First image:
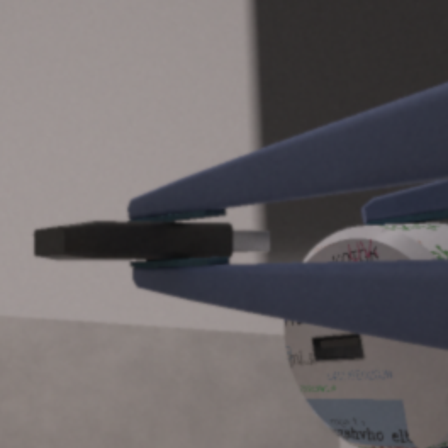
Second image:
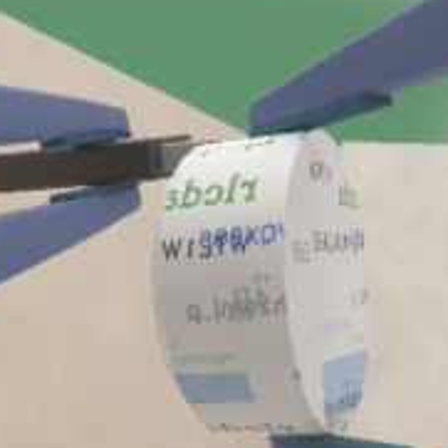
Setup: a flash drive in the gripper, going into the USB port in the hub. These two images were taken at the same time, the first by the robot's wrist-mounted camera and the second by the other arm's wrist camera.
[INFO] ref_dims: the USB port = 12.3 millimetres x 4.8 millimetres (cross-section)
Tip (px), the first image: (251, 242)
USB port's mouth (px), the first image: (336, 347)
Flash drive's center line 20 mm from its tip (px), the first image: (175, 241)
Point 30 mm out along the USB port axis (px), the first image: (209, 363)
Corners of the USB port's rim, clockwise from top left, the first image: (311, 337), (360, 332), (364, 358), (315, 361)
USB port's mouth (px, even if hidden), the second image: (220, 296)
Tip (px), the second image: (239, 150)
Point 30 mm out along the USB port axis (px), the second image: (54, 307)
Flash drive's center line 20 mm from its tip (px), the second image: (133, 160)
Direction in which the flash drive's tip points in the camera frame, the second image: [0.89, -0.01, -0.46]
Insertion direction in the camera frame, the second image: [0.88, -0.05, -0.47]
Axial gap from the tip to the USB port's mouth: 2 mm
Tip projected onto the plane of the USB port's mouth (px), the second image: (248, 148)
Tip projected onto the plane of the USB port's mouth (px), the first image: (257, 241)

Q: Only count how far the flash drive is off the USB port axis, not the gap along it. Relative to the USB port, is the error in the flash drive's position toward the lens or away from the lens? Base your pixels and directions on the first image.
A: Away from the lens

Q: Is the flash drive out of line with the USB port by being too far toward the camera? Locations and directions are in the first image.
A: No

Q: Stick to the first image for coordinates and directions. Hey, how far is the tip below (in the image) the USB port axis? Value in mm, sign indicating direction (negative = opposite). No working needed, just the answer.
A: -23

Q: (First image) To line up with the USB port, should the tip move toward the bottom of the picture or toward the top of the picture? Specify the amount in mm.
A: Down, 23 mm

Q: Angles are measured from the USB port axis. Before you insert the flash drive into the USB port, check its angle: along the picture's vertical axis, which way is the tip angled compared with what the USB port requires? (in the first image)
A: Down

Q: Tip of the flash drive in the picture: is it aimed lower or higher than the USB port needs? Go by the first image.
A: lower

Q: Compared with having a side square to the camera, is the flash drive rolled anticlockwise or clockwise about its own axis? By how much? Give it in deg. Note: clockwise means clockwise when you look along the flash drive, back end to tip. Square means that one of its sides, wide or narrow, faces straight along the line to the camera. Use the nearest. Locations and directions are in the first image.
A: Anticlockwise, 2°

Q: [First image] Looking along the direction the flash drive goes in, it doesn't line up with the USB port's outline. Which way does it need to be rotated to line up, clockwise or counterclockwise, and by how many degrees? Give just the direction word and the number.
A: counterclockwise 9

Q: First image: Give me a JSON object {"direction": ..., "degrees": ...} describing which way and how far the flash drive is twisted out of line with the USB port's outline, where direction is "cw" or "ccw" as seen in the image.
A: {"direction": "cw", "degrees": 9}

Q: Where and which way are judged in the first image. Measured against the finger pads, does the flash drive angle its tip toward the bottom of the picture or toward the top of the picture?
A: Down

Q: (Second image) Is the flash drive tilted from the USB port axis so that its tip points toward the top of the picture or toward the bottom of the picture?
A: Down
